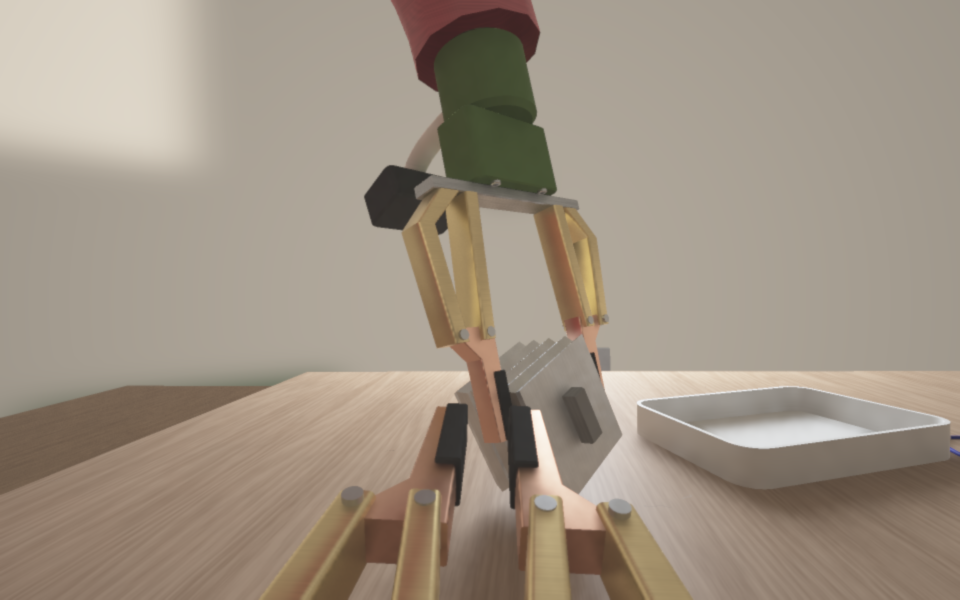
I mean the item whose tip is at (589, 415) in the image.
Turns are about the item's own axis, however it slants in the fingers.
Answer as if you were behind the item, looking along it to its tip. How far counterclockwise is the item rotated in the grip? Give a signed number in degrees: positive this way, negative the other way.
-22
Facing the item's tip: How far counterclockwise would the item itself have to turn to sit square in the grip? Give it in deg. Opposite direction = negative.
-22
